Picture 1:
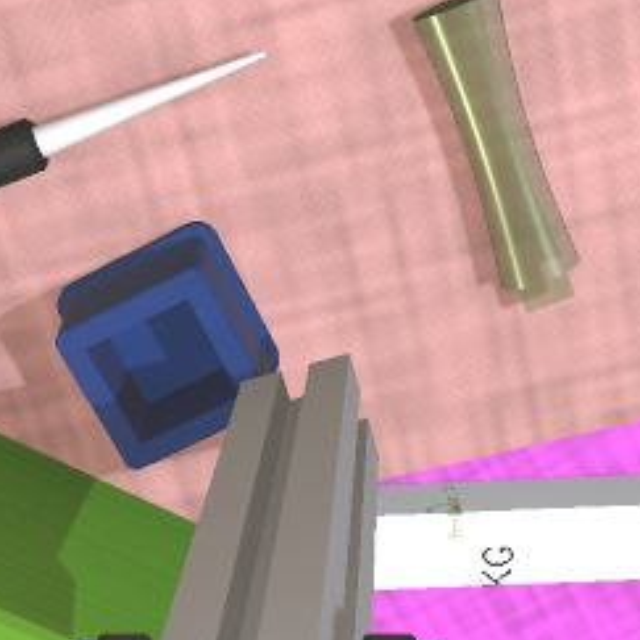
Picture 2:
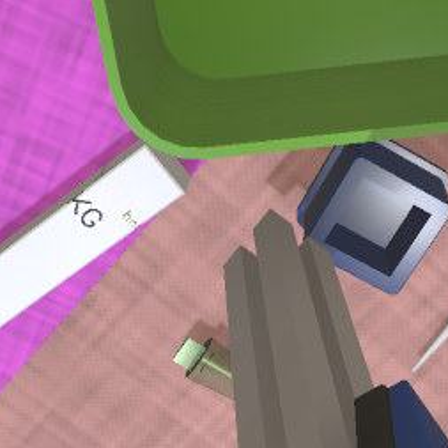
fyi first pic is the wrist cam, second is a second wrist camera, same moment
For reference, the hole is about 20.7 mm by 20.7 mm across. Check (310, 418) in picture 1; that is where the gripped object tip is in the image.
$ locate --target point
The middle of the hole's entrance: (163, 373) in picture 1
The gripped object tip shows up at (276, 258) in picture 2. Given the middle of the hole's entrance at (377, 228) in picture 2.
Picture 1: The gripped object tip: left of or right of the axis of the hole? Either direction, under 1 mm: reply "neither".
right
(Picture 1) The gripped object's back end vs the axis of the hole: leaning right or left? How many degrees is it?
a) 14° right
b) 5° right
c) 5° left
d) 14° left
c
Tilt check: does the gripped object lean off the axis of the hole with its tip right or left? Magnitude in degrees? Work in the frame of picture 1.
right, 5°
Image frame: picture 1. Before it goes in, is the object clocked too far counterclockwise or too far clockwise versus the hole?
clockwise
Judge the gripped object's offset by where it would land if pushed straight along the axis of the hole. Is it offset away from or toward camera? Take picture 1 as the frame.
Away
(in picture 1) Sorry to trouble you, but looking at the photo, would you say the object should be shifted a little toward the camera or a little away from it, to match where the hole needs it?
toward
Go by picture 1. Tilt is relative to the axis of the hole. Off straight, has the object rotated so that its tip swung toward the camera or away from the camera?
Away from the camera
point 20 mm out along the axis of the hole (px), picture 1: (157, 415)
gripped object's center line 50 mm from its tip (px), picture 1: (292, 529)
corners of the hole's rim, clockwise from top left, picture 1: (85, 349), (187, 298), (241, 396), (141, 444)
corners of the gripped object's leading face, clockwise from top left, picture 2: (270, 208), (329, 251), (282, 306), (223, 265)
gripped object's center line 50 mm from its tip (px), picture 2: (294, 345)
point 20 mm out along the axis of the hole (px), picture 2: (382, 258)
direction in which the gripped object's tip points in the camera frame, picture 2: [-0.11, -0.46, 0.88]
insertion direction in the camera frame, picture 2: [0.00, -0.48, 0.88]
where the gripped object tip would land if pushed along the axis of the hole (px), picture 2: (276, 255)
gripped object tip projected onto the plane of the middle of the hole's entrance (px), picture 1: (310, 414)
